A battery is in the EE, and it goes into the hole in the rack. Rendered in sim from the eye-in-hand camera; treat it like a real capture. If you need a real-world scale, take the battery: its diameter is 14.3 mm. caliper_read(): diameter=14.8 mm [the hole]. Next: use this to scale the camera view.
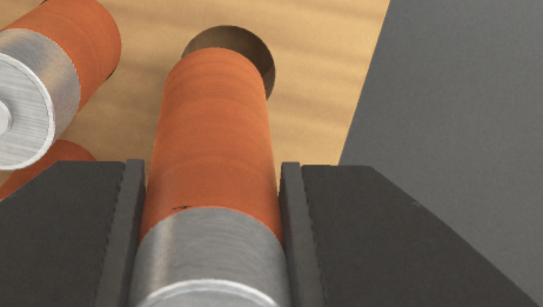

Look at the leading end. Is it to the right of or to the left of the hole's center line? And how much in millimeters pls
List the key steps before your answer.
Leading end at (213, 95), hole at (226, 74)
Gap along the axis ≈ 8.7 mm
Pushed straight in, it lands at (220, 77)
Its miss has a component of 4.8 px to the left
Scale that way ≈ 6.58 px/mm
Offset = 4.8 / 6.58 = 0.7 mm
=> Left, 0.7 mm

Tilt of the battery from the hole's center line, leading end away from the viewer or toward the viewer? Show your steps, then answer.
If it were straight, the battery would be seen about 20° from end-on
It's seen about 24° from end-on
Its tail end leans 24 - 20 = 4° away from the viewer, so its leading end points toward the viewer
=> Toward

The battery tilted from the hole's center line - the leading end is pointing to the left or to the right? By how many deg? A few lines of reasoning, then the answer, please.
Leading end at (213, 95)
30 mm back along its center line: (211, 213)
If it were straight, that would be at (180, 189)
The difference has a component of 36.8 px to the right
At about 9.57 px/mm, that's 36.8 / 9.57 = 3.8 mm
Its tail end leans asin(3.8 / 30) = 7° that way, so its leading end points to the left
=> Left, 7°

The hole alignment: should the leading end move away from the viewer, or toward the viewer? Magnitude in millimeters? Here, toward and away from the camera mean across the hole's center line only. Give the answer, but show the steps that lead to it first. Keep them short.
Leading end at (213, 95), hole at (226, 74)
Gap along the axis ≈ 8.7 mm
Pushed straight in, it lands at (220, 77)
Its miss has a component of 4.2 px away from the viewer
Scale that way ≈ 6.45 px/mm
Offset = 4.2 / 6.45 = 0.7 mm
=> Toward, 0.7 mm
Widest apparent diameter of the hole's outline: 97 px
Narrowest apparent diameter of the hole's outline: 95 px
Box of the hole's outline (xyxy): [178, 25, 275, 120]
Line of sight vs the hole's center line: 18°
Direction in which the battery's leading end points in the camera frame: [0.05, -0.58, 0.81]
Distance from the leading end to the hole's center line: 1.0 mm
